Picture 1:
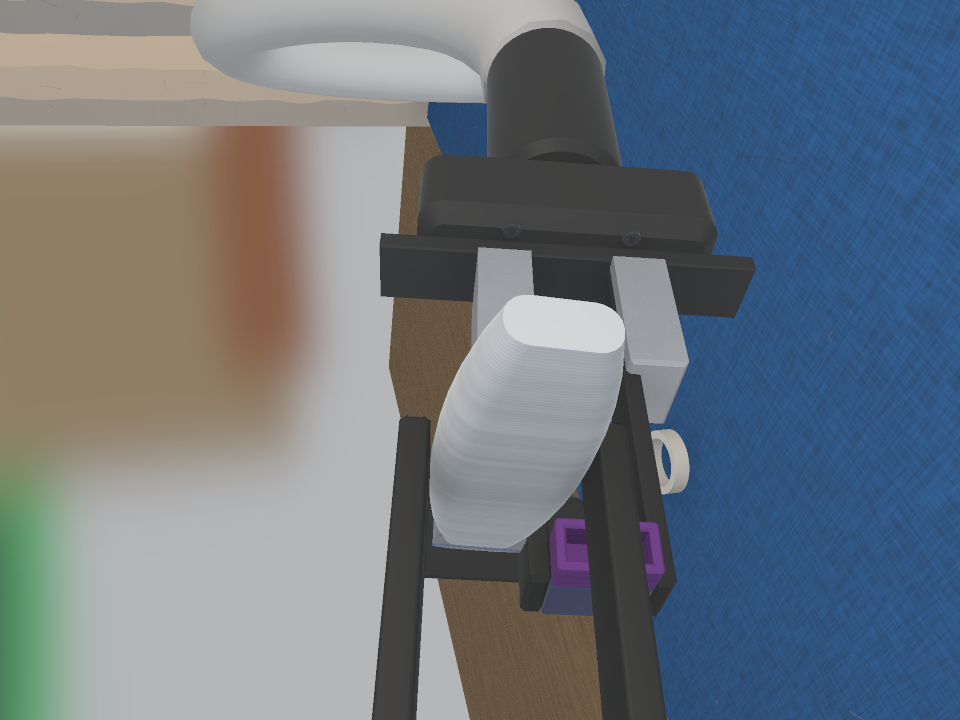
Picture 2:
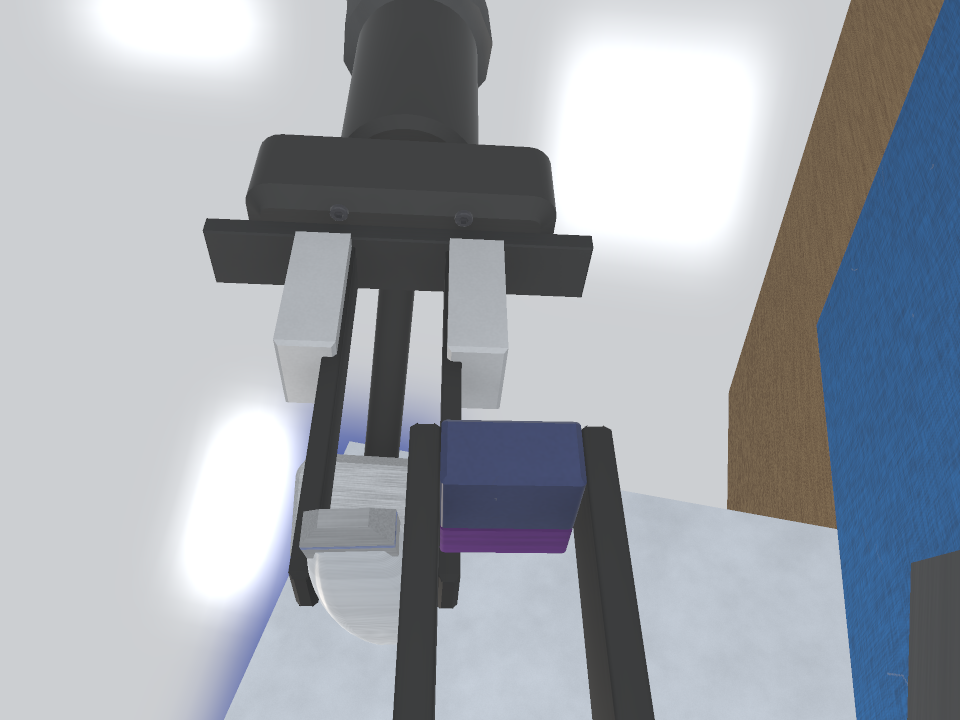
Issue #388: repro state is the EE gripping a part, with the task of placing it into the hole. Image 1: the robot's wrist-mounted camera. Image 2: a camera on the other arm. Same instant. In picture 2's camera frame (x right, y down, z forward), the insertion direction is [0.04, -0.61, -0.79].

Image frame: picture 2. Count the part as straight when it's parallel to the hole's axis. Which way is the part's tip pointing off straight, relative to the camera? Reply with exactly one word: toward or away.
toward
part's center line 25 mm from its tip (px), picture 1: [496, 486]
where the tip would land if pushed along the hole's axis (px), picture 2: [342, 516]
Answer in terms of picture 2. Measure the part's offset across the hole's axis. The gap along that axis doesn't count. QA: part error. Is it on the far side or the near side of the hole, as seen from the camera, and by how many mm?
Far side, 2.8 mm
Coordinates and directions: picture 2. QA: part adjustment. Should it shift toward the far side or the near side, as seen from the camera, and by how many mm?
Near side, 2.8 mm
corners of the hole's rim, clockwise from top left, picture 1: [566, 526], [649, 530], [654, 562], [568, 559]
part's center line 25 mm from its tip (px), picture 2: [367, 566]
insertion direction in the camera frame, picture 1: [-0.08, 0.63, 0.78]
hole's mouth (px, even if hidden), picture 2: [502, 523]
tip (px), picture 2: [343, 518]
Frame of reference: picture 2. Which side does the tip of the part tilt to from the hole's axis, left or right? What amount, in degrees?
5.2 degrees left
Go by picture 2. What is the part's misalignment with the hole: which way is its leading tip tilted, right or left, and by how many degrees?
Left, 5.2 degrees
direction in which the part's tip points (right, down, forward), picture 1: [-0.16, 0.56, 0.81]
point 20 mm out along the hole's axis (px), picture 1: [633, 493]
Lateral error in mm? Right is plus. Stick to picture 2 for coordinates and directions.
-26.7 mm
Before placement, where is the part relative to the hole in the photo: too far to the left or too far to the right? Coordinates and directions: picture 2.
It's too far to the left.
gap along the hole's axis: 0.6 mm
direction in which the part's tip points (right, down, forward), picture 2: [-0.04, -0.55, -0.83]
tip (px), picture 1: [473, 541]
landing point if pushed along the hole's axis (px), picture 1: [472, 543]
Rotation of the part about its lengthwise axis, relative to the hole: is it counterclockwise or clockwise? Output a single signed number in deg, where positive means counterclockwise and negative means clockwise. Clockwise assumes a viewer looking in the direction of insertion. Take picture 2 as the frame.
0.0
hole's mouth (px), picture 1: [609, 544]
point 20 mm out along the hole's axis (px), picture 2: [495, 570]
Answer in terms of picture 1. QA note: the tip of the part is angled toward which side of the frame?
Left
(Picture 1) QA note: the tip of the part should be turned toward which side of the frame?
Right
